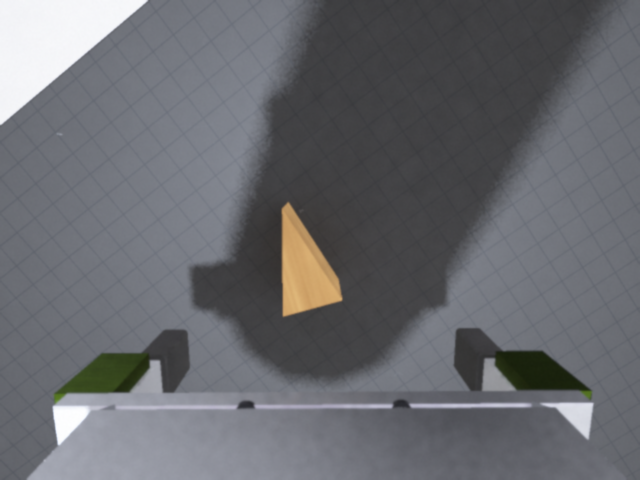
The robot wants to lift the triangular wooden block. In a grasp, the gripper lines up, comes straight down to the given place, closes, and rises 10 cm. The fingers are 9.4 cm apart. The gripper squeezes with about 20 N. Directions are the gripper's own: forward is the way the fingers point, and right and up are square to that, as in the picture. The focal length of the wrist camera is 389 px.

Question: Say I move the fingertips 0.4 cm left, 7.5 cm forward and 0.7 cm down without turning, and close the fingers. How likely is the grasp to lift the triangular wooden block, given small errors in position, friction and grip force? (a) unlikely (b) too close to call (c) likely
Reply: b
